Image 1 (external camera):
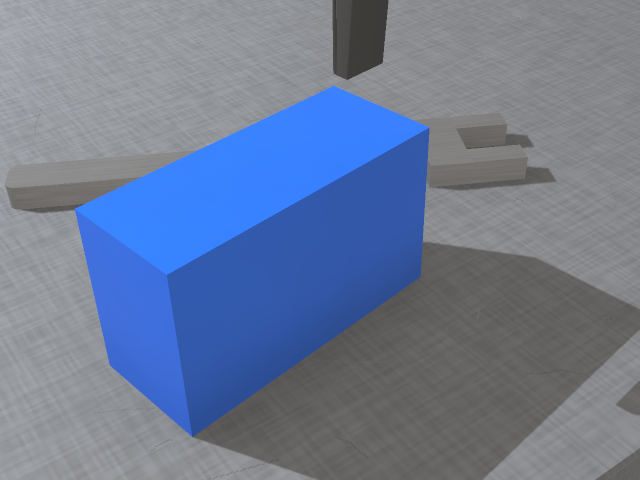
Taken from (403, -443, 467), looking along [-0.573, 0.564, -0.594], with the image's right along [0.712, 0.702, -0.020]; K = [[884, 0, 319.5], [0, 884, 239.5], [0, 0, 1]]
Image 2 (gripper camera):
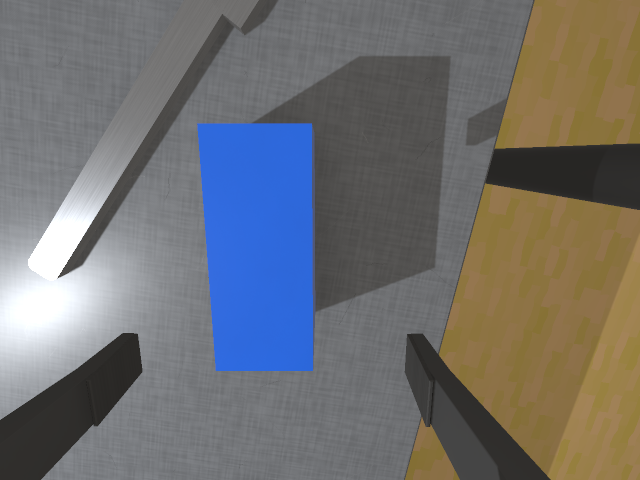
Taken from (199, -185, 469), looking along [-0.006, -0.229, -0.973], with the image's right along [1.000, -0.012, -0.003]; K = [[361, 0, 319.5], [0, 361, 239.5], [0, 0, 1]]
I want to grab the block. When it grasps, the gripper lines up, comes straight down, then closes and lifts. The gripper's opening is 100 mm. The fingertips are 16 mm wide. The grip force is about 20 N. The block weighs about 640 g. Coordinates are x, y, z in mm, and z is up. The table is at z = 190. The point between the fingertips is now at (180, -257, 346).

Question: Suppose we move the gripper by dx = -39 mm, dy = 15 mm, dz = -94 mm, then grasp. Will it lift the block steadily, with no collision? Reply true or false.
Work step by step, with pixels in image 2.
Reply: Open fingertips: (148, 250) and (309, 250)
Their height above the table: 62 mm
Way in: a finger hits the block at (310, 247).
Answer: false

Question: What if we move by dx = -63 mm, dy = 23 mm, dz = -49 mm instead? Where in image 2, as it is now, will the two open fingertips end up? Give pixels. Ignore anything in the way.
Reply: (56, 259) and (257, 260)

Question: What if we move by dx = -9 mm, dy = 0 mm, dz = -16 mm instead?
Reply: (137, 332) and (375, 333)

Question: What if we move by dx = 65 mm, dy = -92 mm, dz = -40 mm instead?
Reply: (317, 465) and (501, 466)

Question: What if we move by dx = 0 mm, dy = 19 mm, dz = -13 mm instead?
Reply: (150, 291) and (400, 291)
